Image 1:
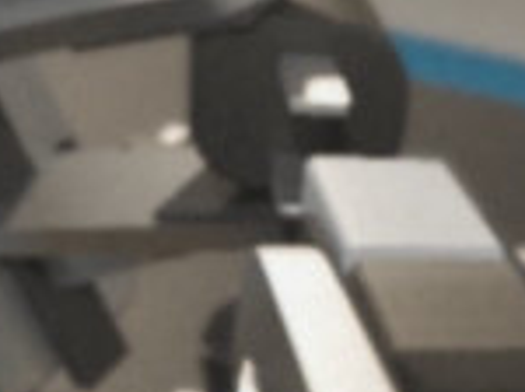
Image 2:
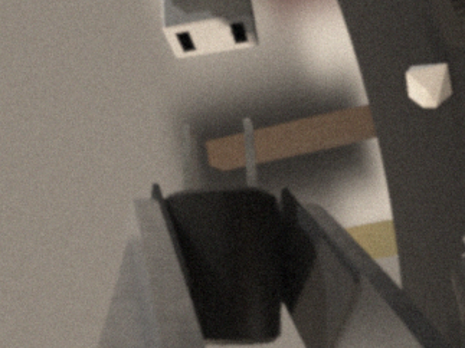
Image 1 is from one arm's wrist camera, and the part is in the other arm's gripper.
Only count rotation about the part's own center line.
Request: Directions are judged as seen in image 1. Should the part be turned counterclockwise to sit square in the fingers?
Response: yes
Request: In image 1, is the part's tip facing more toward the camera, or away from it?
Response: toward
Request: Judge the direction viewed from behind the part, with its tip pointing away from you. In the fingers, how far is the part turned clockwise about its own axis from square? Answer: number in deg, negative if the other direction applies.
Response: -27
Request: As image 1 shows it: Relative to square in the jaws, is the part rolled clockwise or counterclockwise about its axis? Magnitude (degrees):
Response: 27° clockwise
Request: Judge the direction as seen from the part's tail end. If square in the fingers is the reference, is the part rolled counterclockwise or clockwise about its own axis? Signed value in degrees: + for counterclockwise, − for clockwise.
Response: 27
